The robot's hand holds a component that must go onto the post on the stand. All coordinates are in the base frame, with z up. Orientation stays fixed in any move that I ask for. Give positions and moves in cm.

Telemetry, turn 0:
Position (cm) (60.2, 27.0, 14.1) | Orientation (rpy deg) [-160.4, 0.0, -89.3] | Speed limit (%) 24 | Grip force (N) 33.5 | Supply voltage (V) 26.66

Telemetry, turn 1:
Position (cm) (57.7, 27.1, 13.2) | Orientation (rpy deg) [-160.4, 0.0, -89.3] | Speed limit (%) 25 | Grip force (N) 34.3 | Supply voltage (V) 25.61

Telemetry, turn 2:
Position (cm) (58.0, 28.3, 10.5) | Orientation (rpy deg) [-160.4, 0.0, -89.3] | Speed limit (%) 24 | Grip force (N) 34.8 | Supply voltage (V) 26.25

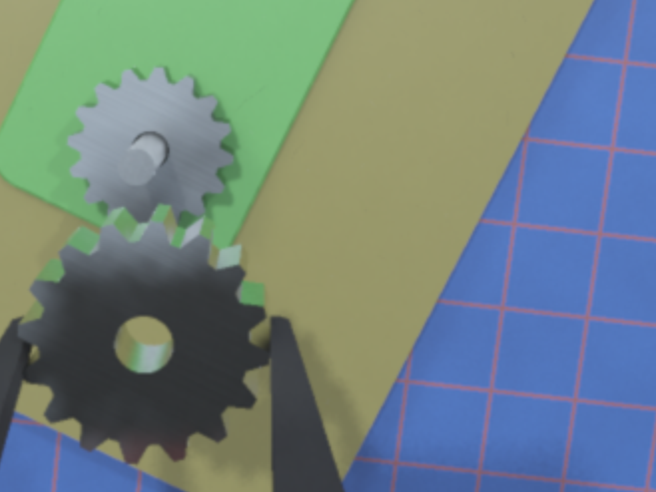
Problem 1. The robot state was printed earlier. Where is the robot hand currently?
(58.0, 28.3, 10.5)
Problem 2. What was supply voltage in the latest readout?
26.25 V
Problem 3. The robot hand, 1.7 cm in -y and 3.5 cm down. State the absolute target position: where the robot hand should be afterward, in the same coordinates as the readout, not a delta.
(58.0, 26.6, 7.0)
